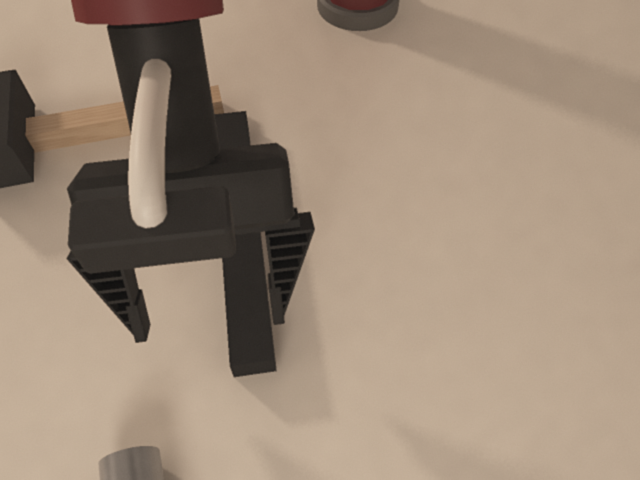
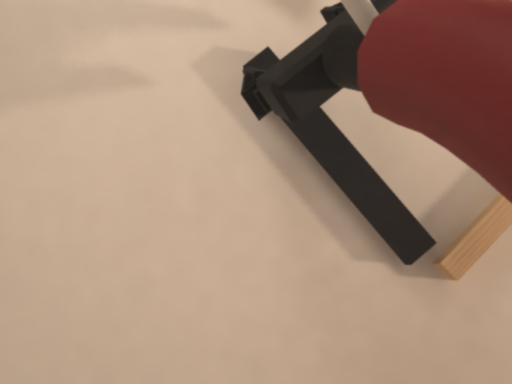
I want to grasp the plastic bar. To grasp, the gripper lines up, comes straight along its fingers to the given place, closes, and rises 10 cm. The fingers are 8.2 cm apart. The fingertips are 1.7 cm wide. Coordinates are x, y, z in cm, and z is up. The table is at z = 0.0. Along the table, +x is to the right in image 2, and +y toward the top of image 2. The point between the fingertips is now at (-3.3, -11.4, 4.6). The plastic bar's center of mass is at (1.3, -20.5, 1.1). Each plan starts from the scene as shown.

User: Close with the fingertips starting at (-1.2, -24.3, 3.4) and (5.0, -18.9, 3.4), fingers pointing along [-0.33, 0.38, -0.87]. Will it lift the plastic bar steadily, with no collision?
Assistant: No.

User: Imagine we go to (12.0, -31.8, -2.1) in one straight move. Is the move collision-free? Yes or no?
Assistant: No

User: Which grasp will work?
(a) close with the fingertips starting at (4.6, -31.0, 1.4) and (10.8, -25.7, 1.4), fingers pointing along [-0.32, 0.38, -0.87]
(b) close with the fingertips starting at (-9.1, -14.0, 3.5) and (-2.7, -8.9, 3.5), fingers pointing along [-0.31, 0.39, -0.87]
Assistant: (a)

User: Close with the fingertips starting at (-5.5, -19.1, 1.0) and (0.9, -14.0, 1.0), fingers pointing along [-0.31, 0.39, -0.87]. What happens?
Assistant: It's held firmly, and lifts cleanly.

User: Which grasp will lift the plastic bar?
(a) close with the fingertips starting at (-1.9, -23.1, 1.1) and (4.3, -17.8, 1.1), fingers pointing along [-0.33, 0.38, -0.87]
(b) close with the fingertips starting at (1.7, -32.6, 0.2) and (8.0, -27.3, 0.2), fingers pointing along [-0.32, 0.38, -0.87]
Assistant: (a)

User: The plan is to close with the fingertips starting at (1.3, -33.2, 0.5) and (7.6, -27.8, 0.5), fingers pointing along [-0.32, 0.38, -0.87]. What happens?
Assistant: A finger hits the plastic bar on the way in.

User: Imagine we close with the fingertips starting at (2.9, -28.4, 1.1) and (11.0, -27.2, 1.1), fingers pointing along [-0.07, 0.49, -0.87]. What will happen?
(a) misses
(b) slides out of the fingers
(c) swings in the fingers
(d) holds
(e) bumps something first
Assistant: e
